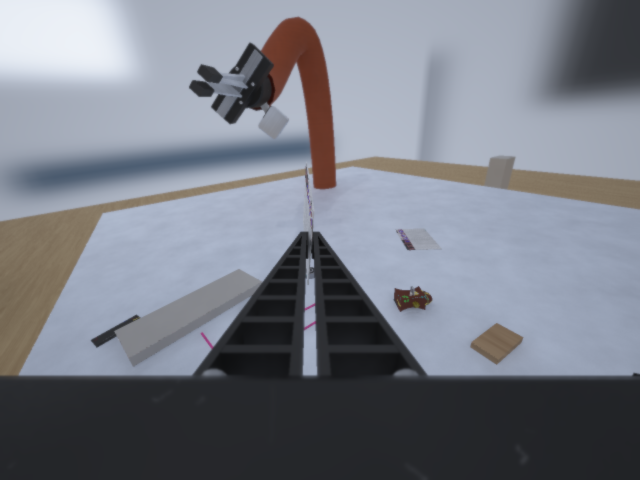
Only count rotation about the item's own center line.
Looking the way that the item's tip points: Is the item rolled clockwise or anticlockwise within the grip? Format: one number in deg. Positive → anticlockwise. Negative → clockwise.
-3
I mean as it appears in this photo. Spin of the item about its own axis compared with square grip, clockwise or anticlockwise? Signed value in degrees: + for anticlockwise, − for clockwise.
-3
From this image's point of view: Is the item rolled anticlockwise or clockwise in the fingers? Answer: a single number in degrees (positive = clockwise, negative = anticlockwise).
3
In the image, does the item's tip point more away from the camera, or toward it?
Away
